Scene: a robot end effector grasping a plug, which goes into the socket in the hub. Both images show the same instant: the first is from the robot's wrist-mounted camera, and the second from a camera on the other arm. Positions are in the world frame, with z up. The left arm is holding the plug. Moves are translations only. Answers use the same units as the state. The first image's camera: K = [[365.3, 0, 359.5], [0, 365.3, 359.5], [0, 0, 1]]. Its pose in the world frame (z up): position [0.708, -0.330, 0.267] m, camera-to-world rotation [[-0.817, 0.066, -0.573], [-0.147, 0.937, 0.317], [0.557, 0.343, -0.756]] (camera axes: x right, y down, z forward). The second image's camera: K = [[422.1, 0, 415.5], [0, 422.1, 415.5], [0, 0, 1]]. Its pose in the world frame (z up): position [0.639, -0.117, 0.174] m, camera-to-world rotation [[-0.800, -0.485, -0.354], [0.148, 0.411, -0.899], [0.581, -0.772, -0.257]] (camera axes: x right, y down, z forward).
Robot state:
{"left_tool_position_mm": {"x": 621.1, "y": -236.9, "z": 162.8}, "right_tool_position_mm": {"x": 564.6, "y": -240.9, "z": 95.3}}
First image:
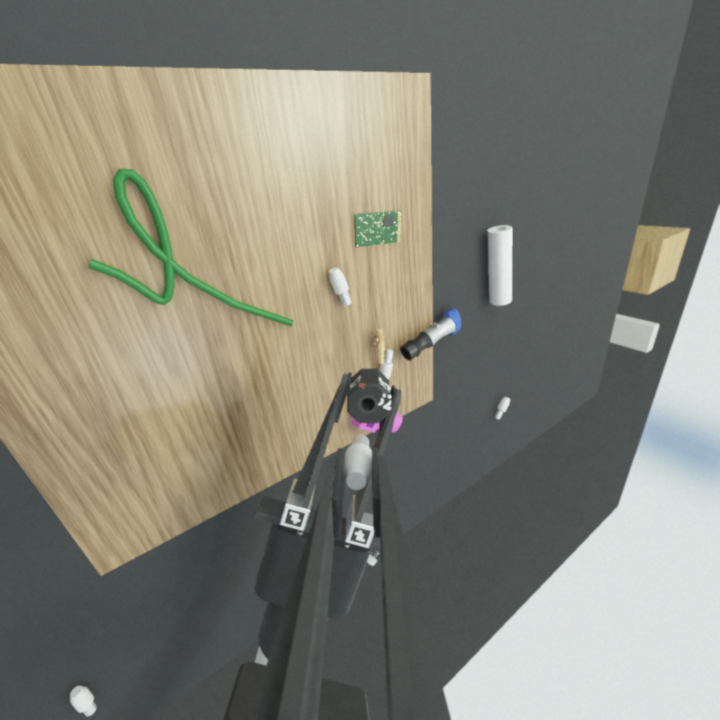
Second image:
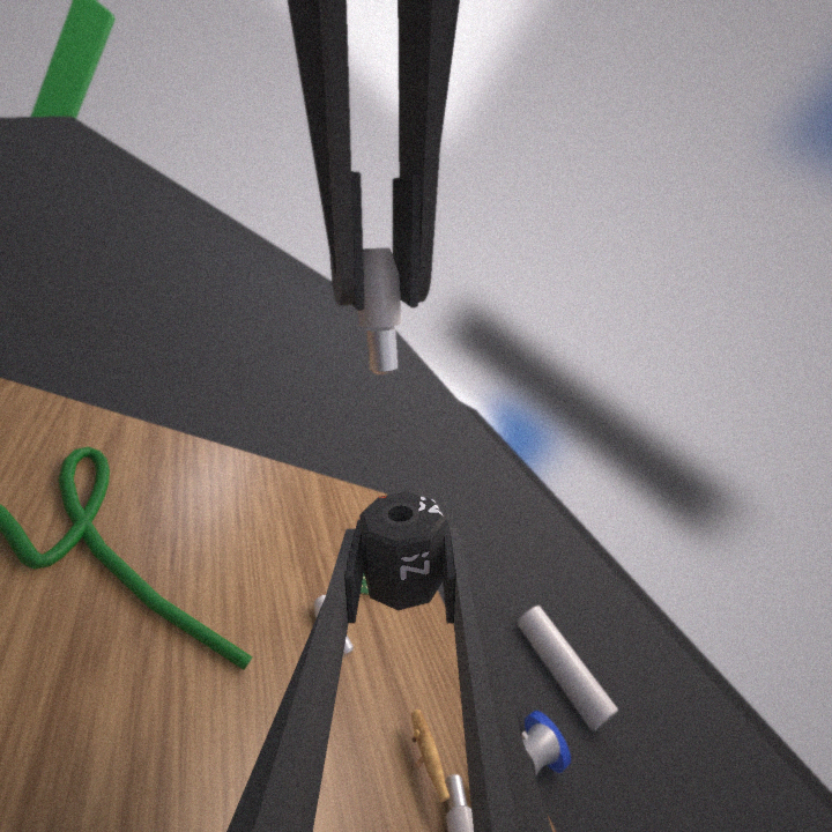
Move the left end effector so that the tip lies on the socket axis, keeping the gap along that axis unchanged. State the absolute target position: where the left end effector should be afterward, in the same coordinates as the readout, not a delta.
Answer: {"x": 618.4, "y": -233.5, "z": 164.8}

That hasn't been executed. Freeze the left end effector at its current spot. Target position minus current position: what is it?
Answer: {"x": 0.0, "y": 0.0, "z": 0.0}
